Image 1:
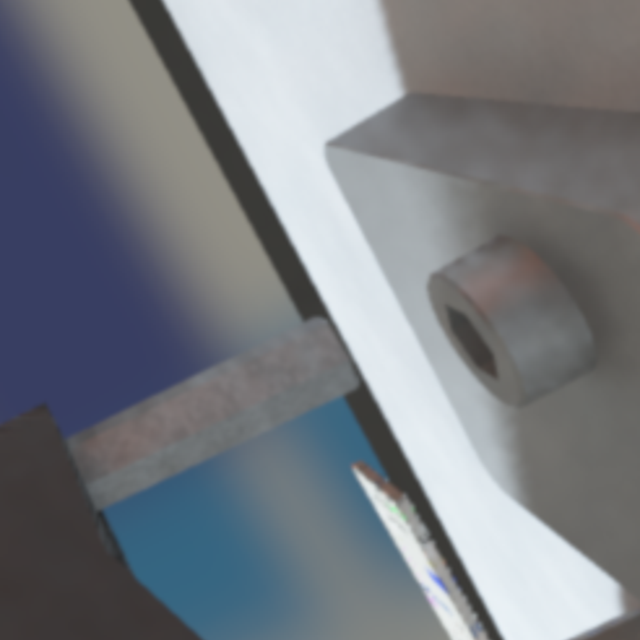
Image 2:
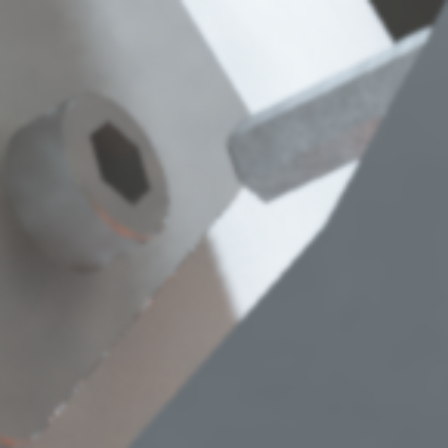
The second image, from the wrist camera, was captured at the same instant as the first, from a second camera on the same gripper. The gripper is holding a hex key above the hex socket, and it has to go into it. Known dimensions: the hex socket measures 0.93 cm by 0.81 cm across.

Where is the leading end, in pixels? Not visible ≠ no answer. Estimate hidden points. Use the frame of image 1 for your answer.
[340, 349]

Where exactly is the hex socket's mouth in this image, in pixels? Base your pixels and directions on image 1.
[471, 341]

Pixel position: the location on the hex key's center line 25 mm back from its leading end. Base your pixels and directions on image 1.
[114, 458]

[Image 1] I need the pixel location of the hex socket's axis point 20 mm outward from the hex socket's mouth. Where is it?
[289, 440]

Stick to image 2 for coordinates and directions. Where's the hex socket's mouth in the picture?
[120, 162]

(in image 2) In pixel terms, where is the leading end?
[247, 164]

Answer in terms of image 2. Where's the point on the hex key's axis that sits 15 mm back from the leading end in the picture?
[383, 98]

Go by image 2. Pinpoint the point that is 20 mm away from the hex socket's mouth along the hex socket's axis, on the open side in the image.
[288, 64]

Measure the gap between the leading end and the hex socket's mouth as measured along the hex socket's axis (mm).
11 mm

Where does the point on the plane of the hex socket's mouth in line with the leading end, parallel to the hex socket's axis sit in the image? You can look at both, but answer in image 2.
[152, 218]

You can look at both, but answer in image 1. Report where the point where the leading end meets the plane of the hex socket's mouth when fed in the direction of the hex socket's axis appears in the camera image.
[447, 291]

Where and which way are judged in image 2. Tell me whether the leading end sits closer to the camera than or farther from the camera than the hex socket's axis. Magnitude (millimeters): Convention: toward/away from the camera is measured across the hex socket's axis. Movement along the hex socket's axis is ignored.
0 mm

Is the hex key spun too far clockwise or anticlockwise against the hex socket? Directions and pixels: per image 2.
anticlockwise

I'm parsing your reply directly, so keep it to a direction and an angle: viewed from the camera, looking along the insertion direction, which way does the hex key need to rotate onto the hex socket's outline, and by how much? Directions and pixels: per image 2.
clockwise 6°

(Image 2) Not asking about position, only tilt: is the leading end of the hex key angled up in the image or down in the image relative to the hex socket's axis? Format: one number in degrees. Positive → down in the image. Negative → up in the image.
-4

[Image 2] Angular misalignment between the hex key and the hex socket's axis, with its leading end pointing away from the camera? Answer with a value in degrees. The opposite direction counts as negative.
0

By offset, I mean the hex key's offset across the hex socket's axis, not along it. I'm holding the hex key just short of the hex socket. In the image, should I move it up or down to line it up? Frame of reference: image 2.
up

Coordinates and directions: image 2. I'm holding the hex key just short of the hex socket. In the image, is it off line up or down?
down

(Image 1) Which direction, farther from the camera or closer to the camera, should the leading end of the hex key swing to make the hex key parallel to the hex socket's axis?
closer

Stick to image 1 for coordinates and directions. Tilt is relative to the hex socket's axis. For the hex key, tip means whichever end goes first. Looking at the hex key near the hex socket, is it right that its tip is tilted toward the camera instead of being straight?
No
